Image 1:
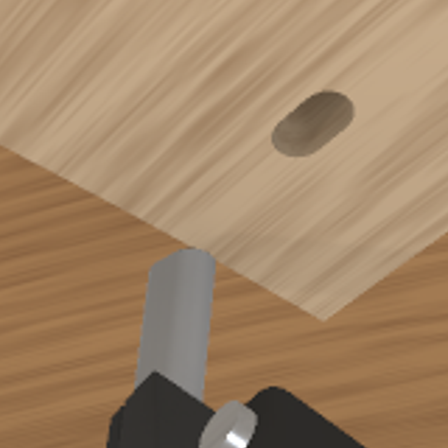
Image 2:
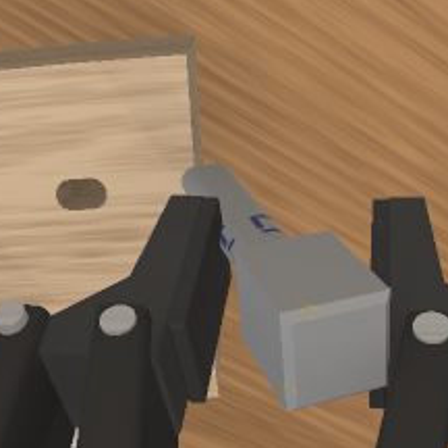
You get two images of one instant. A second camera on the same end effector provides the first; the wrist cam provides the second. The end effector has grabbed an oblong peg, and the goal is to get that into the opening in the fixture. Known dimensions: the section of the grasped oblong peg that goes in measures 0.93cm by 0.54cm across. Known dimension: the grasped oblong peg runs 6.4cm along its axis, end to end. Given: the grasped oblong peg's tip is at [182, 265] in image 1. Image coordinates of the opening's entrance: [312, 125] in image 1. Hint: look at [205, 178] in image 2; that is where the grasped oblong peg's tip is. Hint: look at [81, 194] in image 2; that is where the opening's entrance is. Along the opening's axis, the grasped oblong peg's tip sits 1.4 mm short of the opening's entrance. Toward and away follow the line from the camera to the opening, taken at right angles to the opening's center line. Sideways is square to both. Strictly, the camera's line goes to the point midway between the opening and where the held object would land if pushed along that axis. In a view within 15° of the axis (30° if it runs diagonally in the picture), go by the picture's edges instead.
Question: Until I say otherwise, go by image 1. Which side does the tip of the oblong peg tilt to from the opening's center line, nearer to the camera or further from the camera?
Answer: nearer
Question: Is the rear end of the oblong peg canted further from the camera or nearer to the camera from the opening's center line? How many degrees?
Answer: 11.0° further
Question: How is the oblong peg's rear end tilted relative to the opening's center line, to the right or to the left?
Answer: left
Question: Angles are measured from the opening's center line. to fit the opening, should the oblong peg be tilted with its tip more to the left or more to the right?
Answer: left
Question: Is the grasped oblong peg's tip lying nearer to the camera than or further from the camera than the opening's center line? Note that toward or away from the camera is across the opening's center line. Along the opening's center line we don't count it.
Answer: further
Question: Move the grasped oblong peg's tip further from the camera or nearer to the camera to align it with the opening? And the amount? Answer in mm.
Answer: 17.0 mm nearer
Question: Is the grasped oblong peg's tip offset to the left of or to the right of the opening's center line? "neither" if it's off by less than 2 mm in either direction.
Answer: left
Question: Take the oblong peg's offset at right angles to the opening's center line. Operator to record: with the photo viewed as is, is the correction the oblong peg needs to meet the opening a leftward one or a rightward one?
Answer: Rightward
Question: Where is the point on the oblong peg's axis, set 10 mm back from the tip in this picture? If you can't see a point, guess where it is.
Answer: [174, 339]
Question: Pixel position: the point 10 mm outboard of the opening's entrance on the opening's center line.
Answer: [328, 185]
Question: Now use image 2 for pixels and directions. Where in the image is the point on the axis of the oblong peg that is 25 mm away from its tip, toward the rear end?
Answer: [242, 228]
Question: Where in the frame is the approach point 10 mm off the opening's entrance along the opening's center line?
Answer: [70, 215]
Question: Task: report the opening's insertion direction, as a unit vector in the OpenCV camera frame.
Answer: [-0.15, -0.40, 0.90]
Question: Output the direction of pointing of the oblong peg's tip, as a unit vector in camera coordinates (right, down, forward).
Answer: [-0.41, -0.36, 0.84]
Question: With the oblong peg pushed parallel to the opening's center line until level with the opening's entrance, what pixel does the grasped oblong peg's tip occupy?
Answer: [206, 176]
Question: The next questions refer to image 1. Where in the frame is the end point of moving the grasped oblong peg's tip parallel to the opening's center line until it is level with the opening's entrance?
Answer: [181, 257]
